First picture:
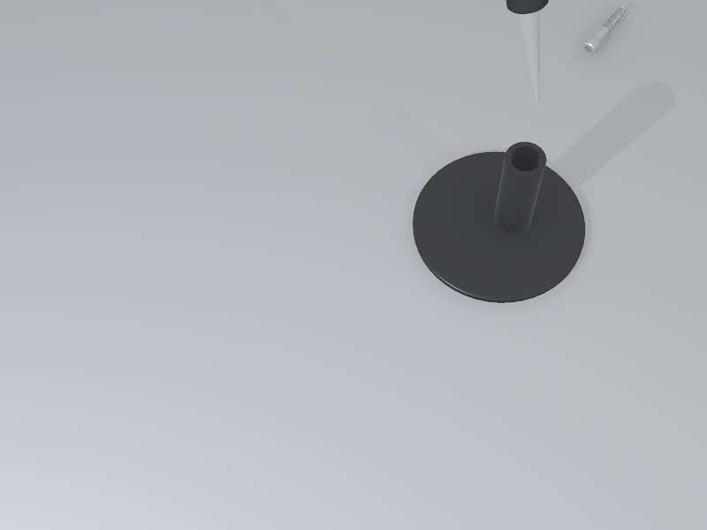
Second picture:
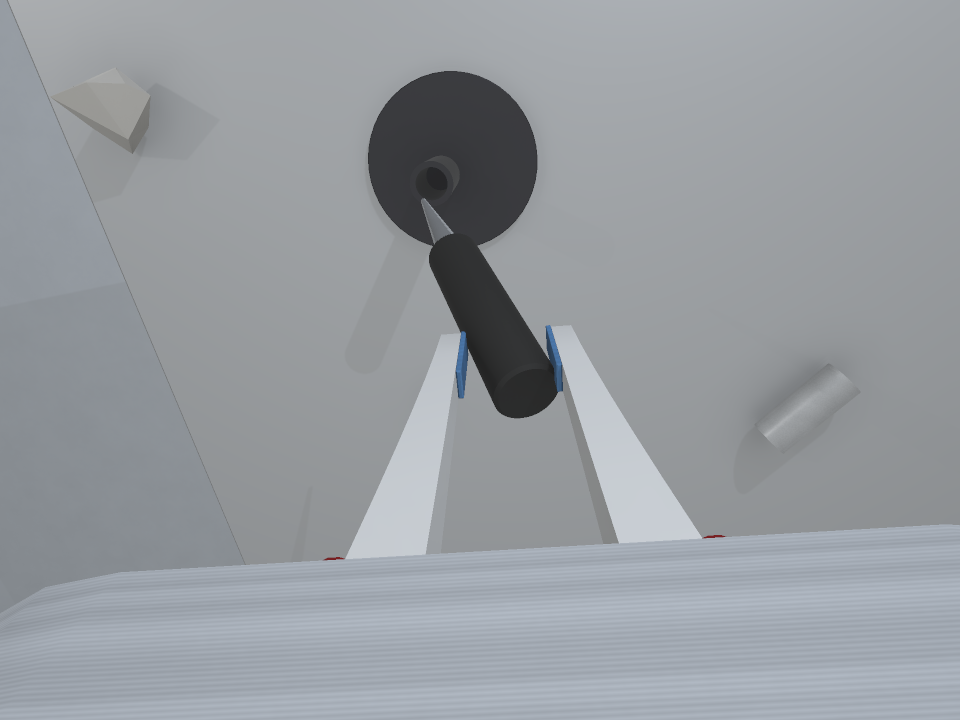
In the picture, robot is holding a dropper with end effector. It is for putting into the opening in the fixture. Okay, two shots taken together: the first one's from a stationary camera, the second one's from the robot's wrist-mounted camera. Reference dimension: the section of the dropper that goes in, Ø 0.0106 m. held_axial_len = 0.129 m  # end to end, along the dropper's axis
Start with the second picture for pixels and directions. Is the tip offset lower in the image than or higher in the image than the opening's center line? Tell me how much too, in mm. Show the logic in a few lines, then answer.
Tip at (423, 200), opening at (431, 183)
Gap along the axis ≈ 42.6 mm
Pushed straight in, it lands at (432, 190)
Its miss has a component of 6.9 px down in the image
Scale that way ≈ 2.12 px/mm
Offset = 6.9 / 2.12 = 3.3 mm
Final answer: 3.3 mm lower
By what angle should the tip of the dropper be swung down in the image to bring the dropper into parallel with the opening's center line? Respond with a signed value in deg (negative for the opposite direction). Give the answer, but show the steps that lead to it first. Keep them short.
Tip at (423, 200)
50 mm back along its center line: (452, 254)
If it were straight, that would be at (407, 217)
The difference has a component of 39.3 px down in the image
At about 2.87 px/mm, that's 39.3 / 2.87 = 13.7 mm
Its rear end leans asin(13.7 / 50) = 16° that way, so its tip points up in the image
Final answer: +16
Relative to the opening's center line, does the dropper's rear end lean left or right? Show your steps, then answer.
Tip at (423, 200)
50 mm back along its center line: (452, 254)
If it were straight, that would be at (407, 217)
The difference has a component of 42.6 px right
At about 2.85 px/mm, that's 42.6 / 2.85 = 14.9 mm
Its rear end leans asin(14.9 / 50) = 17° that way, so its tip points left
Final answer: right
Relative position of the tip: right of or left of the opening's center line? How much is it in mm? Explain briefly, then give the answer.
Tip at (423, 200), opening at (431, 183)
Gap along the axis ≈ 42.6 mm
Pushed straight in, it lands at (432, 190)
Its miss has a component of 0.9 px right
Scale that way ≈ 2.05 px/mm
Offset = 0.9 / 2.05 = 0.4 mm
Final answer: 0.4 mm right
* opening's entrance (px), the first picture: (525, 158)
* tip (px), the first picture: (537, 103)
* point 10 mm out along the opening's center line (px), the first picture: (527, 147)
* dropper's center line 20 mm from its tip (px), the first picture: (533, 66)
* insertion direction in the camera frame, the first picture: [0.05, 0.46, 0.89]
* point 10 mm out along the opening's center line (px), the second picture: (429, 185)
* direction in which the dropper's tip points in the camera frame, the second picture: [-0.29, -0.58, 0.76]
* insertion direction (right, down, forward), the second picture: [0.01, -0.35, 0.94]
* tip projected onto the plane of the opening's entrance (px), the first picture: (526, 153)
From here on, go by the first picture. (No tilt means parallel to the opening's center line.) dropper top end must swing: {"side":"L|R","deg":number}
{"side":"R","deg":15}
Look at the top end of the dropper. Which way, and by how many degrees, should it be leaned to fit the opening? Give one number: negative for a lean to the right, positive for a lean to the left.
-15°
